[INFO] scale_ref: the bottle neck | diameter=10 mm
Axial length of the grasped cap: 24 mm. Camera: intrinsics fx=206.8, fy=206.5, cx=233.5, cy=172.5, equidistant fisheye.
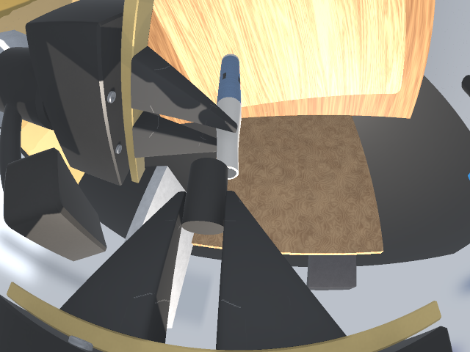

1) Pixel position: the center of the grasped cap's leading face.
[209, 168]
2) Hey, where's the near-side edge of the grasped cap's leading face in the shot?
[209, 157]
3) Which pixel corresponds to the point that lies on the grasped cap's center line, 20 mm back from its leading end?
[204, 217]
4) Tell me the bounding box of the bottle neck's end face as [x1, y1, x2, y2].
[215, 166, 238, 179]
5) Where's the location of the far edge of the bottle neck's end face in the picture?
[226, 179]
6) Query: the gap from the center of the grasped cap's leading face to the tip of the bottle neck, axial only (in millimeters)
4.0 mm
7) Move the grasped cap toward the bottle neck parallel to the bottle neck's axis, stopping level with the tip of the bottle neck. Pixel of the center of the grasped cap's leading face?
[209, 160]
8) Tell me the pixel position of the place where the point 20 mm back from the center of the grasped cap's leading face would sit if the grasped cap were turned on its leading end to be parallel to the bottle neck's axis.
[205, 216]
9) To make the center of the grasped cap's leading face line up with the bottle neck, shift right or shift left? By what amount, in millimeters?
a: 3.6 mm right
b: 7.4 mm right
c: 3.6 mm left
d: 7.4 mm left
b
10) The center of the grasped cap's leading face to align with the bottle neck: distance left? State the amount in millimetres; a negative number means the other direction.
-7.4
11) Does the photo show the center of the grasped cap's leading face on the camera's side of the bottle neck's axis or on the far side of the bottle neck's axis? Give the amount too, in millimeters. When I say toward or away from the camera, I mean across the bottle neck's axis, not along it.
camera's side, 8.5 mm
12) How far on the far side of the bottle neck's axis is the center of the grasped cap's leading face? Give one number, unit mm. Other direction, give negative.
-8.5
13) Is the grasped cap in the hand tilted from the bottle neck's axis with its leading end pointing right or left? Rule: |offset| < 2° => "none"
none
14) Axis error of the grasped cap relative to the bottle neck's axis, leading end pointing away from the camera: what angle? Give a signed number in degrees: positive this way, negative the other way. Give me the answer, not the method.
-1.1
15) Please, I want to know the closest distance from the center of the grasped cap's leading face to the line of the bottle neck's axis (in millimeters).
11.2 mm
